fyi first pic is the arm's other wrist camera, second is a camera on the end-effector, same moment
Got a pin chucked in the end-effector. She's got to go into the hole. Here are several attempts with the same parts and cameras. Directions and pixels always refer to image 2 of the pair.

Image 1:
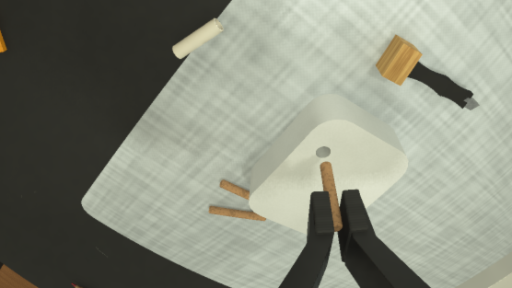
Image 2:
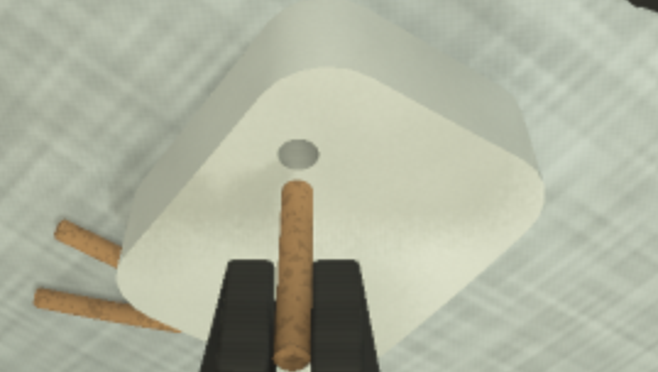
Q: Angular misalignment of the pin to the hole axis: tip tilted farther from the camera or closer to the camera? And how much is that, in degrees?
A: 0°
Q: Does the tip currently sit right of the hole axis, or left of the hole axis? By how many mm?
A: 0.0 mm
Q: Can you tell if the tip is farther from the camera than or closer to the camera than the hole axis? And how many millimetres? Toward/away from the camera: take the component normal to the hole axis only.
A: 0.0 mm
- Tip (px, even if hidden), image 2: (297,188)
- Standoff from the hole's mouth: 7.9 mm

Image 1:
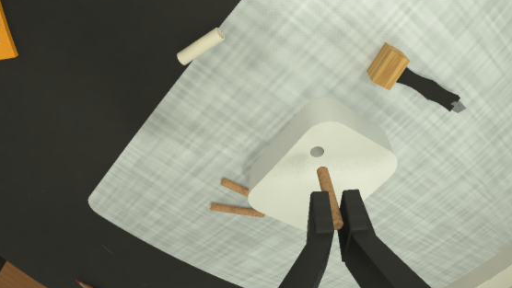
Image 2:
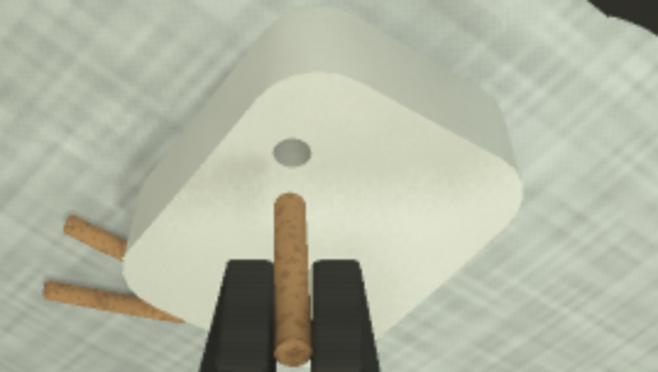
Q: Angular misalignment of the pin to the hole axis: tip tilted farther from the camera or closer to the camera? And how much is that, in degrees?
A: 7° farther
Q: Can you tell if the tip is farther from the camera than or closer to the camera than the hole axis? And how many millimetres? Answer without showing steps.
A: 4.3 mm closer
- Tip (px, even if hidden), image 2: (289,202)
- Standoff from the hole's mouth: 16.8 mm

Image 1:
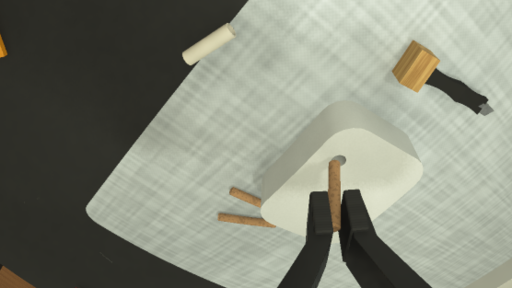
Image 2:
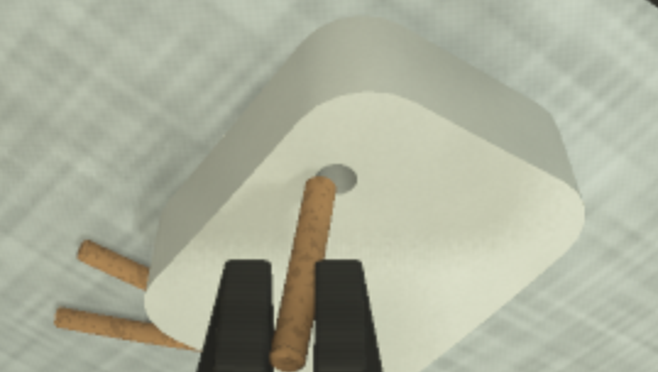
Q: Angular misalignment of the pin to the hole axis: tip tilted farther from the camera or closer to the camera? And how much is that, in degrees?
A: 2° closer
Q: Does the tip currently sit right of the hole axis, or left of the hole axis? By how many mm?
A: 2.2 mm left
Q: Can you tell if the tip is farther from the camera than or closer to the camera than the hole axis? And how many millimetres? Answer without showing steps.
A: 1.4 mm closer
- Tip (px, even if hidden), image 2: (321,184)
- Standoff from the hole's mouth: 2.6 mm
